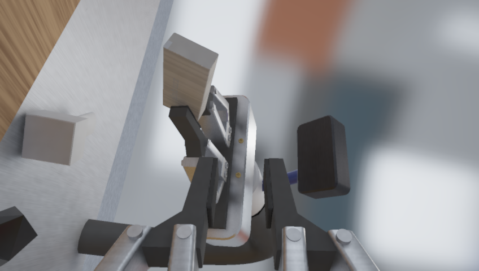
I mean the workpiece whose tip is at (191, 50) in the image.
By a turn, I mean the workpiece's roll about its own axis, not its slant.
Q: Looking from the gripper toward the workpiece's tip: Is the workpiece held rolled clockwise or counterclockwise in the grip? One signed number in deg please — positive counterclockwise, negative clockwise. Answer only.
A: 18

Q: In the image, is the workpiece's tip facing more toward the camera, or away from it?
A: toward
